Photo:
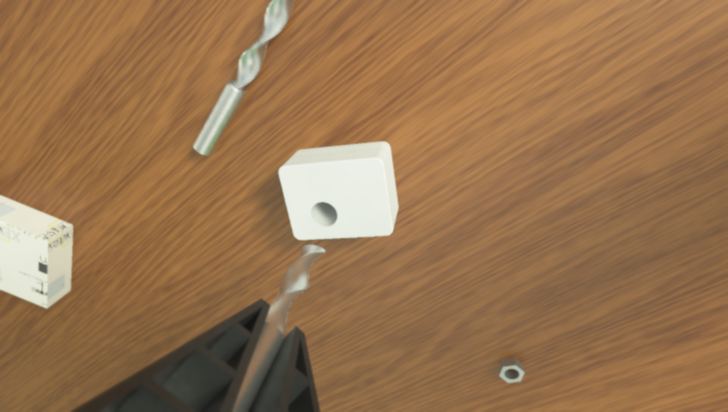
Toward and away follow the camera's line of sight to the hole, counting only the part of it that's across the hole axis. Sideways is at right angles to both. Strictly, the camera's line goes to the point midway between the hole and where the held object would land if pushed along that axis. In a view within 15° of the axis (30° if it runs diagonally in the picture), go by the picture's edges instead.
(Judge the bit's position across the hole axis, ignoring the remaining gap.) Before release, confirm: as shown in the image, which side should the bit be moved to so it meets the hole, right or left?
Left
